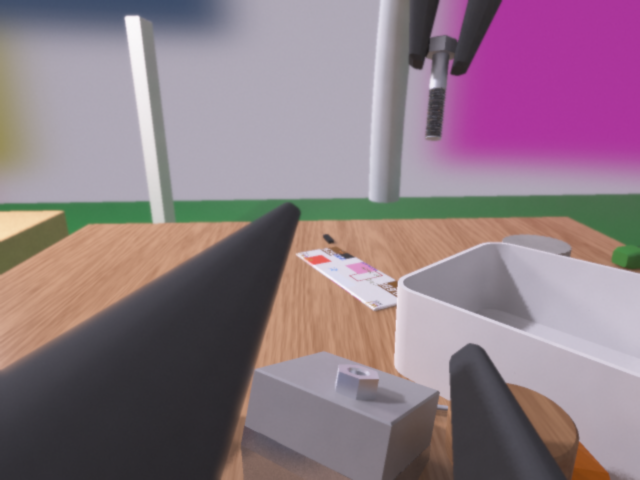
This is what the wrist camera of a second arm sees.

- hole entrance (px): (358, 371)
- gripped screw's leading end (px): (433, 139)
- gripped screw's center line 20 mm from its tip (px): (438, 81)
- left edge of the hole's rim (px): (349, 369)
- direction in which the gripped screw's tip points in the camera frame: [-0.09, 1.00, 0.03]

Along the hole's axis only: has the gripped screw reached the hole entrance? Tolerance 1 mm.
no
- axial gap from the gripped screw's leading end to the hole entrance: 87 mm
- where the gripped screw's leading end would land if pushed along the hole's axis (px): (388, 380)
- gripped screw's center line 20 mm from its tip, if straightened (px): (443, 82)
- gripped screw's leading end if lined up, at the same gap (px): (401, 136)

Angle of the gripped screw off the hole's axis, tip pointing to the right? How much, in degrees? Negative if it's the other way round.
5

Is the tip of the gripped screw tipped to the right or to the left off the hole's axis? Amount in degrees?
5° right

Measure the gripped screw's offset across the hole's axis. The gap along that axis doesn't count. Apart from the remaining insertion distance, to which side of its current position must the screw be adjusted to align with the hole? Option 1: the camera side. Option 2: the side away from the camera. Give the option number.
2

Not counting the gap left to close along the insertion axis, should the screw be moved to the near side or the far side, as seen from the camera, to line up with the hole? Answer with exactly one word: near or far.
far

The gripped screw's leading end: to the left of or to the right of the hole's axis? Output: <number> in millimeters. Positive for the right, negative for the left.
11

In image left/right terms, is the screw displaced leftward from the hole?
No
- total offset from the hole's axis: 12 mm
